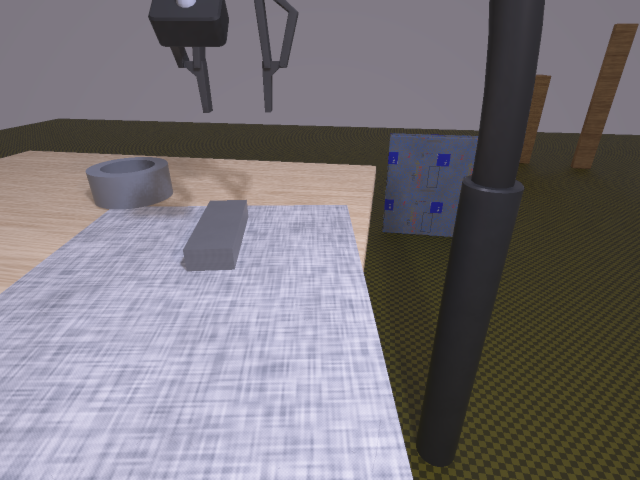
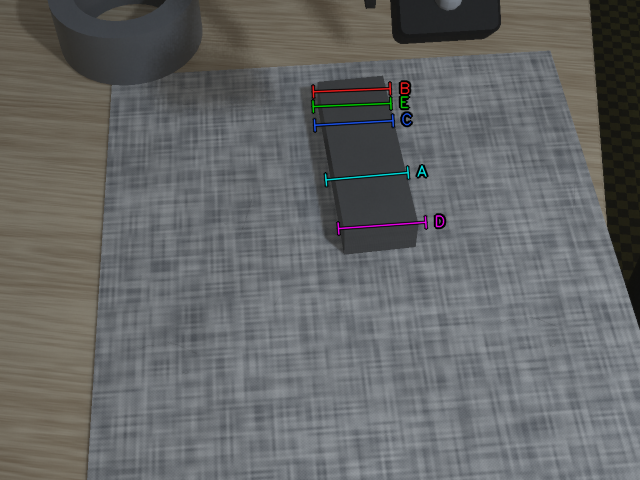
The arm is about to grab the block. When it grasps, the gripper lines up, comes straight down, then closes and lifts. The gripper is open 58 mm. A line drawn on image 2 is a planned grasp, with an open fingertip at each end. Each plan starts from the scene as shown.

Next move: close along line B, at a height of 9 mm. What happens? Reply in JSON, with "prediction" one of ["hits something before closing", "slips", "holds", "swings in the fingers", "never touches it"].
{"prediction": "holds"}

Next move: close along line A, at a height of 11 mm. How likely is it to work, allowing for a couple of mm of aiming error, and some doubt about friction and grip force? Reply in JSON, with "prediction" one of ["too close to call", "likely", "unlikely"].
{"prediction": "likely"}
